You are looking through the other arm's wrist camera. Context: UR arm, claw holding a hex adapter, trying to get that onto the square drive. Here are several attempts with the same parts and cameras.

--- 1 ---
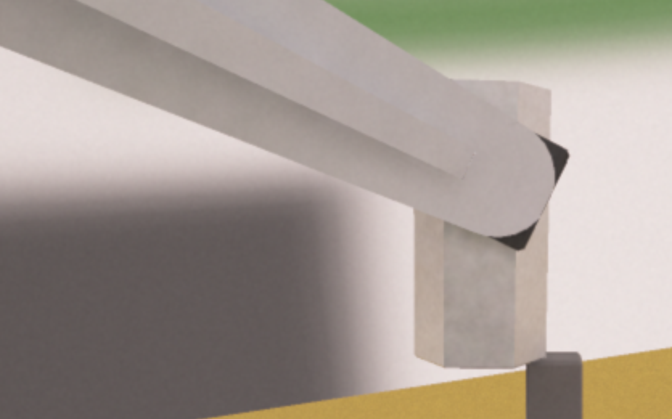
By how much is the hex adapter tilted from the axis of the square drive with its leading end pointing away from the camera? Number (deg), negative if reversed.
0

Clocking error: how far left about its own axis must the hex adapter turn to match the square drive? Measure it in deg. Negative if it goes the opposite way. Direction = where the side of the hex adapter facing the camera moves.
3

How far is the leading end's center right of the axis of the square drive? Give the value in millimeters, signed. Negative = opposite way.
-8.3

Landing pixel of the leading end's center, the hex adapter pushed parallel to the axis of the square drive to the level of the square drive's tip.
(480, 360)

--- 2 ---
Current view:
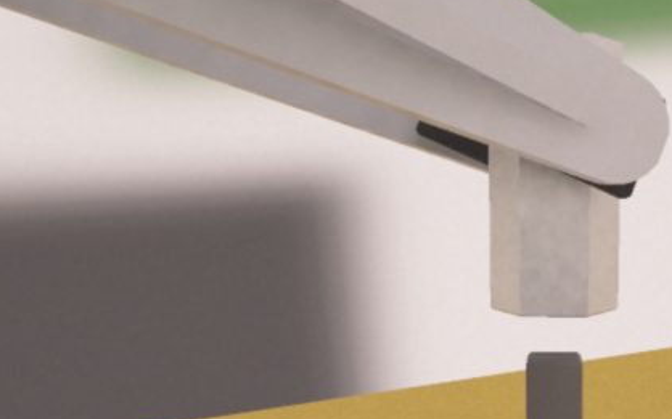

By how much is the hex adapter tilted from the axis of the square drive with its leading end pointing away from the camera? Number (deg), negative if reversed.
0

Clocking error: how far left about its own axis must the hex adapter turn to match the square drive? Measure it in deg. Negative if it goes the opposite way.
0

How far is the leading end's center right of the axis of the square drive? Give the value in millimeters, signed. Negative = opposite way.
0.0

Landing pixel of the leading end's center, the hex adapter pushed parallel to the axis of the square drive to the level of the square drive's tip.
(554, 355)

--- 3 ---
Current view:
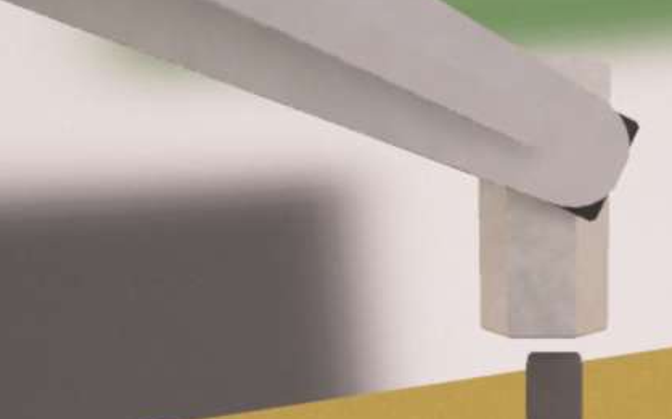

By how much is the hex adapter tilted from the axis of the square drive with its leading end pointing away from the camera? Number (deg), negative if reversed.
0

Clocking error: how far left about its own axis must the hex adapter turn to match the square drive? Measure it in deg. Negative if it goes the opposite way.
-2

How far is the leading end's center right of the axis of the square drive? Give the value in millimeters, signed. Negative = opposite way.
-1.2

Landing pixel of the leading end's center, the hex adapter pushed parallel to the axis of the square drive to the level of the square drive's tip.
(544, 355)

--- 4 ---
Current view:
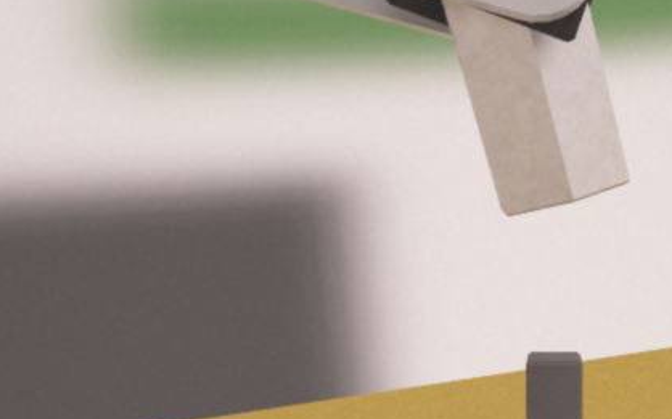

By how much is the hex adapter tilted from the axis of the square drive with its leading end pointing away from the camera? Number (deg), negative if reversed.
5

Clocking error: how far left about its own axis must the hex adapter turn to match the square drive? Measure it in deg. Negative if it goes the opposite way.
-23

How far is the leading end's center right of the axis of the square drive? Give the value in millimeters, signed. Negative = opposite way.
1.0

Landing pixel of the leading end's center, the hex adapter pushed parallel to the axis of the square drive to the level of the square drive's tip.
(563, 371)
